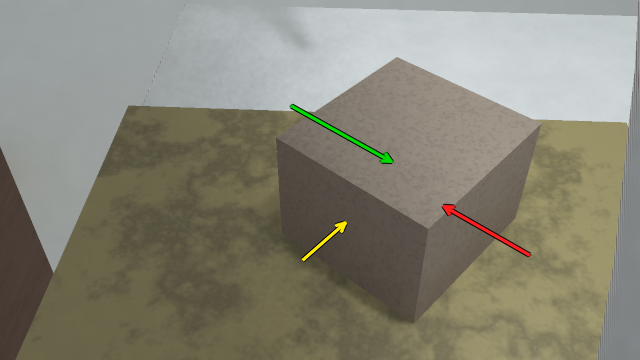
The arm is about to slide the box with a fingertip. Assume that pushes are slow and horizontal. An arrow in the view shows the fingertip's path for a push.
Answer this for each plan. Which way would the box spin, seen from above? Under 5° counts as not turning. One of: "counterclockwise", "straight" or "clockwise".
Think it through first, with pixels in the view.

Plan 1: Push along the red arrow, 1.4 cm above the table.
Center of mass: (404, 180)
Path: (528, 254) to (444, 206)
Looking along the push, its line passes 2.5 cm right of the center of mass.
Pushing on the right turns it counterclockwise.
Answer: counterclockwise
